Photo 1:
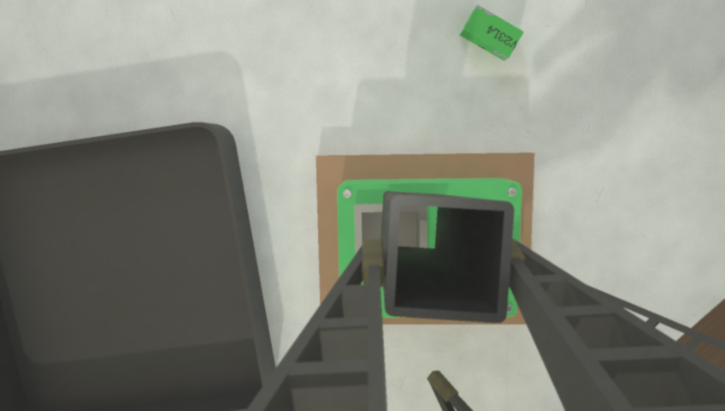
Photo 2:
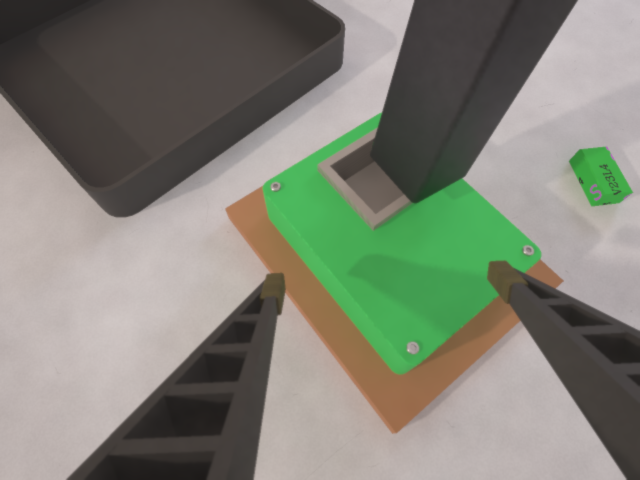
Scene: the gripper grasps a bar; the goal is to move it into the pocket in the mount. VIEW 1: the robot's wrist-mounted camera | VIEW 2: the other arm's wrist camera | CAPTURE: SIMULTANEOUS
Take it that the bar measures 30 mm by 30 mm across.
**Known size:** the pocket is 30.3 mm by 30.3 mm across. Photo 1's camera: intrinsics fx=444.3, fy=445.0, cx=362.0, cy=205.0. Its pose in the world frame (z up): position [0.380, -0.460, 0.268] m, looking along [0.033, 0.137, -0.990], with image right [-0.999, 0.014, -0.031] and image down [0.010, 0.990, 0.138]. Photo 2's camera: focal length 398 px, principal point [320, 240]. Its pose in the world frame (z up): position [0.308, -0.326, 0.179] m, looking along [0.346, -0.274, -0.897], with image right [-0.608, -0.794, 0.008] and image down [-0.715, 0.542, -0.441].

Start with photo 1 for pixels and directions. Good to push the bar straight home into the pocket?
No. Swing the bar's rear end 6° toward the bottom of the picture, pivoting on its tip. Twist it 4° counterclockwise, as seen from its rear end. Shift the bar 10.1 mm left and 11.1 mm toward the bottom of the picture. Then push it straight in.
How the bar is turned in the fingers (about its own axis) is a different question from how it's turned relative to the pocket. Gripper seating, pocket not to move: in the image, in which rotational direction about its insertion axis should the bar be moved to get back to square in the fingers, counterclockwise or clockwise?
Counterclockwise
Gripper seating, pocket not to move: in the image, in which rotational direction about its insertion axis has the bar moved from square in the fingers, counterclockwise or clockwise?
Clockwise
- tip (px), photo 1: [411, 222]
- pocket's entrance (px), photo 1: [390, 240]
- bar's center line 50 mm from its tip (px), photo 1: [421, 231]
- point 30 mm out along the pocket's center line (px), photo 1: [392, 254]
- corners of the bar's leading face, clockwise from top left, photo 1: [383, 190], [442, 194], [439, 253], [379, 249]
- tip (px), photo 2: [417, 164]
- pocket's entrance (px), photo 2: [379, 171]
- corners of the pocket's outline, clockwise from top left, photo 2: [329, 165], [382, 133], [429, 177], [375, 214]
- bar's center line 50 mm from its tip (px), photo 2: [467, 56]
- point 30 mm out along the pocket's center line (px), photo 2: [390, 122]
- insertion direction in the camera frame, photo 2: [-0.01, 0.44, 0.90]
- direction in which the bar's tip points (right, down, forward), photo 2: [-0.09, 0.49, 0.87]
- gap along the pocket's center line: 7.1 mm
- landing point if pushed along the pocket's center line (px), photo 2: [414, 174]
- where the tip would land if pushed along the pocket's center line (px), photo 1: [410, 219]
